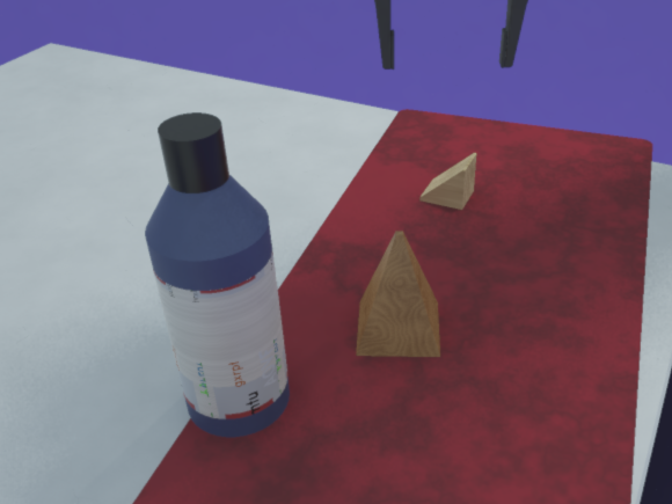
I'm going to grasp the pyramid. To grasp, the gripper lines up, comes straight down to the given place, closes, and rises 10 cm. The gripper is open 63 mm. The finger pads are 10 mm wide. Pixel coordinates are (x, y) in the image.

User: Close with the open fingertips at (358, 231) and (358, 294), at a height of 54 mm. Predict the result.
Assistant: The fingers miss it, and close on air.
